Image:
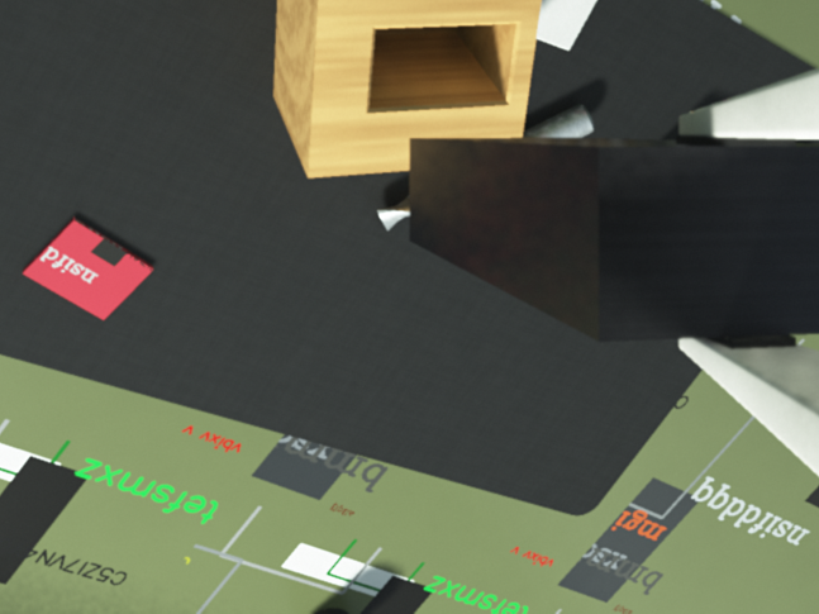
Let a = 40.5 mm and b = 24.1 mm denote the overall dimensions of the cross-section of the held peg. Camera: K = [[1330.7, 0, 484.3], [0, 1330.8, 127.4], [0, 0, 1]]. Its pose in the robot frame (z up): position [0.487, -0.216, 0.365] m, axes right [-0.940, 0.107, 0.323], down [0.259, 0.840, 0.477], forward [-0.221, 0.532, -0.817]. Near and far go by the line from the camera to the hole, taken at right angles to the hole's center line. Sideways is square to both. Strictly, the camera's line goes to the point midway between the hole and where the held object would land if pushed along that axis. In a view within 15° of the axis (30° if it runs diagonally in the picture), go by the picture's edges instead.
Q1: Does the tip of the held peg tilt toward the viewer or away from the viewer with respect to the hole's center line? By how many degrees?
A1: 28.4° away
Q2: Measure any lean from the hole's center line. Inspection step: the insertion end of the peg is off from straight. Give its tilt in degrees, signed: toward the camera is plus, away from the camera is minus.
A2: -28.4°
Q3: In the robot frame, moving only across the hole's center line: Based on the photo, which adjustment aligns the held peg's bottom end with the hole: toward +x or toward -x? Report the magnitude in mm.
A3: 8 mm -x
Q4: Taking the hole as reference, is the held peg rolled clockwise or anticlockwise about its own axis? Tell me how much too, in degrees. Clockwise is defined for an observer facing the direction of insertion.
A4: 1.6° clockwise
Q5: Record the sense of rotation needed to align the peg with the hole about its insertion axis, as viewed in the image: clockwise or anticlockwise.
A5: anticlockwise
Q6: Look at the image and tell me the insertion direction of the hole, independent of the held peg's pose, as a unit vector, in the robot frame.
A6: [0.00, 0.00, -1.00]
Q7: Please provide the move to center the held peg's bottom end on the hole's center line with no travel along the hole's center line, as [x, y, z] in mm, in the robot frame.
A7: [-7.6, 2.2, 0.0]
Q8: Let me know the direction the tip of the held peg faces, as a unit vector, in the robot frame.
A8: [-0.02, 0.50, -0.87]
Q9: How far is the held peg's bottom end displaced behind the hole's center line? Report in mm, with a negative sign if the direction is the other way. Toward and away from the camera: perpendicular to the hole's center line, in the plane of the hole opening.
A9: -5
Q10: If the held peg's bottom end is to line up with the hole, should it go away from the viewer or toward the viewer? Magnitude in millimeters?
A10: 5 mm away
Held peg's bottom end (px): x=494, y=188
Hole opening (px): x=444, y=67
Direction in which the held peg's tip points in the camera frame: [-0.21, 0.00, 0.98]
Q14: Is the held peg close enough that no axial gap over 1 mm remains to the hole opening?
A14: No
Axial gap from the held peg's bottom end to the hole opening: 65 mm
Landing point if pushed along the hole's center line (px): x=416, y=67
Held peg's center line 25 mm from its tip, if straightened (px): x=531, y=246
